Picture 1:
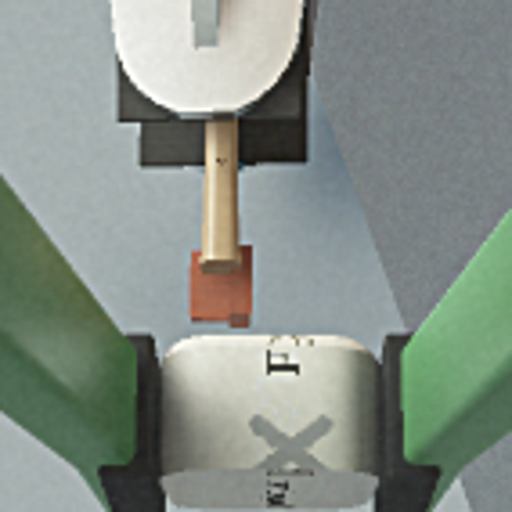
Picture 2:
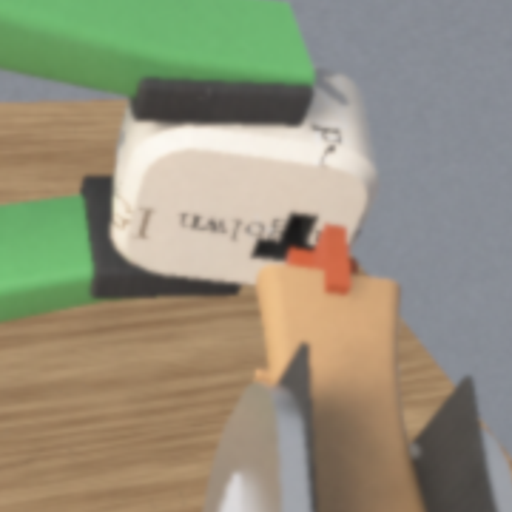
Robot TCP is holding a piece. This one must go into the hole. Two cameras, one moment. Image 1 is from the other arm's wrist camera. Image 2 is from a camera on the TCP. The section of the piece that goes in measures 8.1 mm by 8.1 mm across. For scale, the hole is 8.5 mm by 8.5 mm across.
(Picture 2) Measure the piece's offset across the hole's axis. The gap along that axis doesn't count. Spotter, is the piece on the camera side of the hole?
Yes

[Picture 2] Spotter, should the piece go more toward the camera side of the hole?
No

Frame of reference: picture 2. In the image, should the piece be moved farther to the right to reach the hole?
No

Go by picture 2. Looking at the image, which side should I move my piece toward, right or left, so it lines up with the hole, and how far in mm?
Left, 3.6 mm

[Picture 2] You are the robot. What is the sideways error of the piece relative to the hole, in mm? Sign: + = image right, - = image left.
+3.6 mm

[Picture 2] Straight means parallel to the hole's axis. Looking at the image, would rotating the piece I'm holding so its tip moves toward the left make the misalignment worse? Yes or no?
No
